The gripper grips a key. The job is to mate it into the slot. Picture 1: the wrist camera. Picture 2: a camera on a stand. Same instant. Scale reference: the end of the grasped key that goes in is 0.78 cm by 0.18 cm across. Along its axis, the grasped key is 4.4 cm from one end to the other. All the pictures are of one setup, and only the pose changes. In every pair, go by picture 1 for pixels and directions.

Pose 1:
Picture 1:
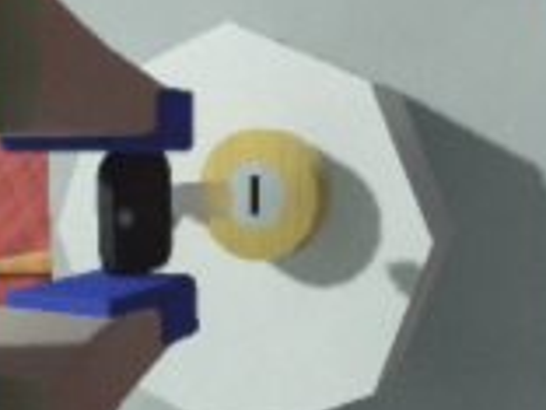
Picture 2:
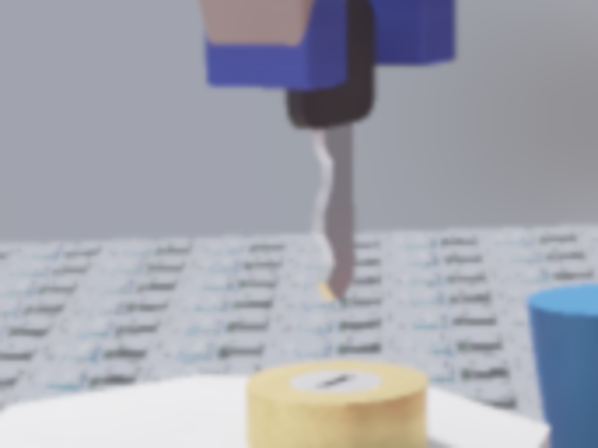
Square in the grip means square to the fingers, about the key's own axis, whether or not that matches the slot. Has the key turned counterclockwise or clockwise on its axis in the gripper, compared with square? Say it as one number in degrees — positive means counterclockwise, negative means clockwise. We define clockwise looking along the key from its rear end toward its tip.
0

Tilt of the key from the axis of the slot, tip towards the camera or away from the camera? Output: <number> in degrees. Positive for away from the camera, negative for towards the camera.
0

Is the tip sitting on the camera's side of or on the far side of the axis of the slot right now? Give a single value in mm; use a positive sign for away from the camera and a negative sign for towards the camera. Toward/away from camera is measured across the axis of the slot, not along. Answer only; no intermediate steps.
0.0

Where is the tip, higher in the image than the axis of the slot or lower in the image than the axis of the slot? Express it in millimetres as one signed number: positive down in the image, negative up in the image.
0.0

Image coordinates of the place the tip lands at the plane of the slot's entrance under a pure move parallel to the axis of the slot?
(254, 195)

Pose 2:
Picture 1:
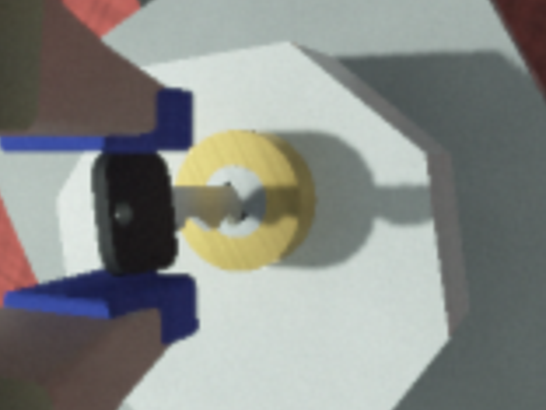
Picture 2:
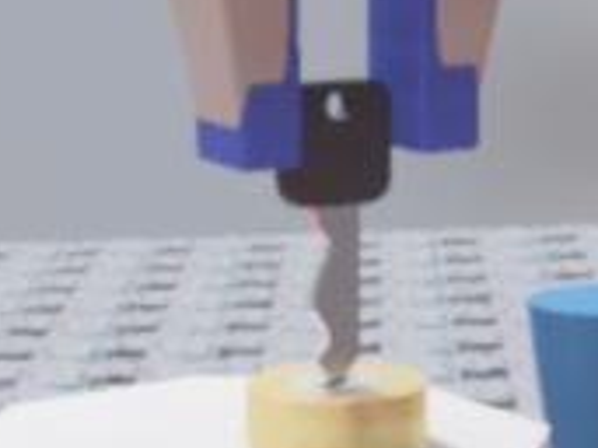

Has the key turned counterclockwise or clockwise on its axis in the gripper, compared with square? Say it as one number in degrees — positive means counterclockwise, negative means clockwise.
8

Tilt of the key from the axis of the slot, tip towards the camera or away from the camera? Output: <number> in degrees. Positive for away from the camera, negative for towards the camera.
-3

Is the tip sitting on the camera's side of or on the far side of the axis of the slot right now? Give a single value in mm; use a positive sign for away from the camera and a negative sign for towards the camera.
-1.2

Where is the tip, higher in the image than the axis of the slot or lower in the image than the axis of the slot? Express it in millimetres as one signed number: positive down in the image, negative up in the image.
1.1

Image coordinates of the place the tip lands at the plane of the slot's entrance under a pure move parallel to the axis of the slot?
(240, 206)

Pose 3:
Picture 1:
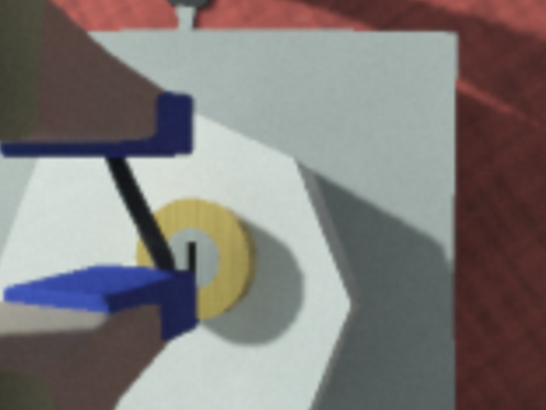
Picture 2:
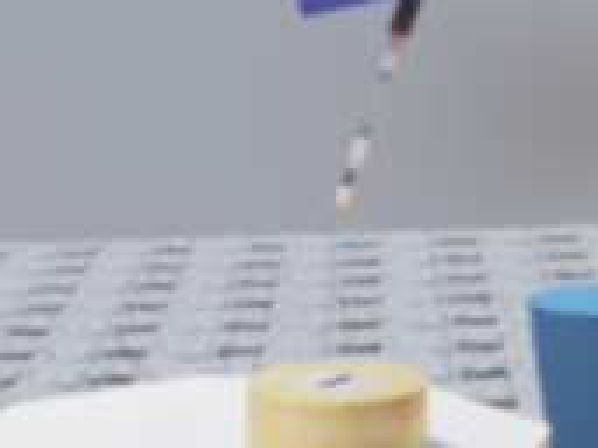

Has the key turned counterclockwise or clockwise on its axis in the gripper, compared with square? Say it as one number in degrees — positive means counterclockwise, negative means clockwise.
27

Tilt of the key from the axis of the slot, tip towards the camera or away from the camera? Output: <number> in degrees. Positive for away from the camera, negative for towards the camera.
17

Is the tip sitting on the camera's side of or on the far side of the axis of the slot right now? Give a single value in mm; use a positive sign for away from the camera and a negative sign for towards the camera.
-0.4

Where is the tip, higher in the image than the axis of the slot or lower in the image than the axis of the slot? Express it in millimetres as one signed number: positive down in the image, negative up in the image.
-1.6

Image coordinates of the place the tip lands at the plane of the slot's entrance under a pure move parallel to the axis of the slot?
(192, 252)
